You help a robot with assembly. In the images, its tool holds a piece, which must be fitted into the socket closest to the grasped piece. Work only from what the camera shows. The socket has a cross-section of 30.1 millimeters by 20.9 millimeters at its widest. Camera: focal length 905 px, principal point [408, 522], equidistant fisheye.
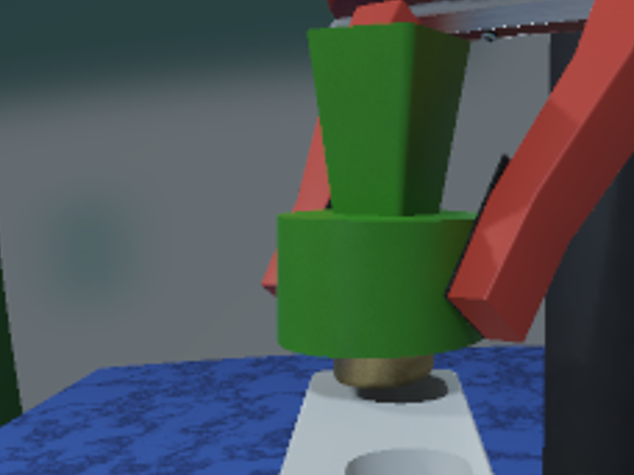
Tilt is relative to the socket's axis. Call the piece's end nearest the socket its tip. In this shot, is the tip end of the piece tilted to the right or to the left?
It's tilted to the left.

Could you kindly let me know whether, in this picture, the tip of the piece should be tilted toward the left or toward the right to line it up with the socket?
The tip should be tilted toward the right.

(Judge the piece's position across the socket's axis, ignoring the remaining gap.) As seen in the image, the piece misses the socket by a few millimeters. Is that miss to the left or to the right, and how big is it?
To the left, 4 mm

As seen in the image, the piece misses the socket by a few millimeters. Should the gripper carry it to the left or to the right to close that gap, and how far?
To the right, 4 mm
